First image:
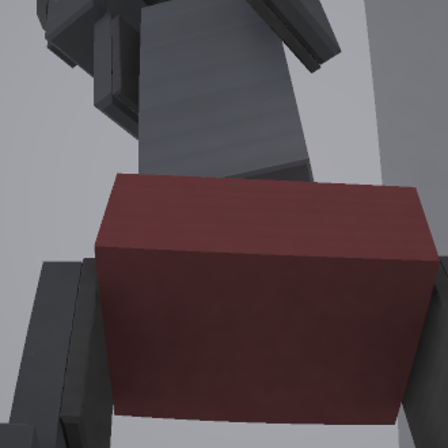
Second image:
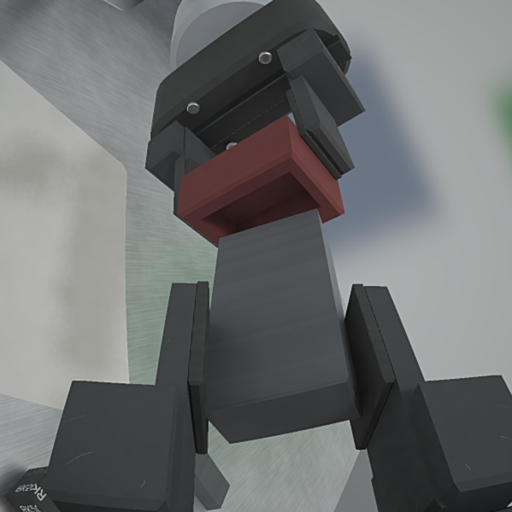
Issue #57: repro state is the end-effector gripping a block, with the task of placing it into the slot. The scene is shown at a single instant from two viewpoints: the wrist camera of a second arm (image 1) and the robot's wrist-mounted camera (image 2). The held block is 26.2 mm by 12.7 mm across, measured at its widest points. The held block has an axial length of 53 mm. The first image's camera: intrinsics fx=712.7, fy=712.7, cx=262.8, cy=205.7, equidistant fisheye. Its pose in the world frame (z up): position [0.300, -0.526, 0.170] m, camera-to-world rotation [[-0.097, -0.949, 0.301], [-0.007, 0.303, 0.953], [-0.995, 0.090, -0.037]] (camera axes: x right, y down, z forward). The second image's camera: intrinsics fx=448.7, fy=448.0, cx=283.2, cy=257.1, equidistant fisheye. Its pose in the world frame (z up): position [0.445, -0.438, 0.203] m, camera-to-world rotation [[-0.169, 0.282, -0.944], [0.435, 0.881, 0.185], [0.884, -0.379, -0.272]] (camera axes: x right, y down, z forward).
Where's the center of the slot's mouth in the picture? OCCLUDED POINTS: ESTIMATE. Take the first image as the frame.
[258, 257]

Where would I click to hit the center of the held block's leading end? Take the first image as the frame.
[232, 207]

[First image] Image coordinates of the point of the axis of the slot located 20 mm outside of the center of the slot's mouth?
[259, 181]

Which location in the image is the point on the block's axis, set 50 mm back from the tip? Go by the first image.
[211, 23]

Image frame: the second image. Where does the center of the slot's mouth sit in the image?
[260, 213]

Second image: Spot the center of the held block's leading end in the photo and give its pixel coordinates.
[275, 241]

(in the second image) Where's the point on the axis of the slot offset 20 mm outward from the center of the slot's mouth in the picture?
[263, 271]

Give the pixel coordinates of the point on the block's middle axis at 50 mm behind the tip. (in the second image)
[282, 403]

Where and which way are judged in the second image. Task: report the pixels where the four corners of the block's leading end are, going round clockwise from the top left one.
[222, 238], [315, 209], [327, 245], [238, 271]

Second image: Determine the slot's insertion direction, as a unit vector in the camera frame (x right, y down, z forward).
[-0.07, -0.80, 0.60]

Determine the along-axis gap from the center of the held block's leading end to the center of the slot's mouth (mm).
12.4 mm

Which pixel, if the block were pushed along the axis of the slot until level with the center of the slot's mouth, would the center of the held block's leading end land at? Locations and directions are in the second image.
[272, 207]

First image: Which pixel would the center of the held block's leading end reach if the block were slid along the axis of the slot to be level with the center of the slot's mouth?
[229, 256]

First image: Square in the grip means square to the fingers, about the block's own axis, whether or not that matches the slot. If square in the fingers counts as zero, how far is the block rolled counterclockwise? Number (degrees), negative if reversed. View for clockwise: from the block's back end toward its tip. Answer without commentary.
23.6

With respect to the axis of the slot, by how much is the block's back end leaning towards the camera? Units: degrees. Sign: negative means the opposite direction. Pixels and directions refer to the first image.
14.9

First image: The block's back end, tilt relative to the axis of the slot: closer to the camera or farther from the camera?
closer

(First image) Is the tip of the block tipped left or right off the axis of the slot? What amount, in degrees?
right, 7.0°

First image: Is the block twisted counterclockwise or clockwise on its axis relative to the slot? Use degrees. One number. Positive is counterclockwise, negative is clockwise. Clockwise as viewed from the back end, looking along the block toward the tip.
-15.3

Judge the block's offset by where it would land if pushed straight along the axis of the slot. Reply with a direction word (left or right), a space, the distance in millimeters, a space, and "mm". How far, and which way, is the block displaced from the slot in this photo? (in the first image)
left 4.1 mm

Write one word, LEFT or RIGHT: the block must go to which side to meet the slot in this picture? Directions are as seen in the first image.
RIGHT

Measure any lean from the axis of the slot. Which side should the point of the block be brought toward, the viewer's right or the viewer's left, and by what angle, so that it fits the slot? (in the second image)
The viewer's left, 1.6°

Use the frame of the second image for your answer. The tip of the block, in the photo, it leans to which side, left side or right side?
right
